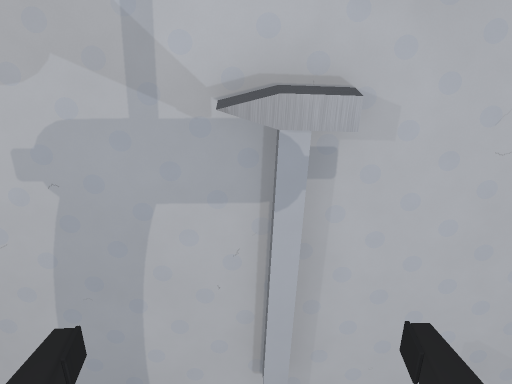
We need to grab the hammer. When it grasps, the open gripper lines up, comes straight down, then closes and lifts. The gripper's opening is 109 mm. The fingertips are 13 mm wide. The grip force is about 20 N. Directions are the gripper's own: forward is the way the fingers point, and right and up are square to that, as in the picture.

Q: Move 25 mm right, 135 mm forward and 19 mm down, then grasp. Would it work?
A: Yes
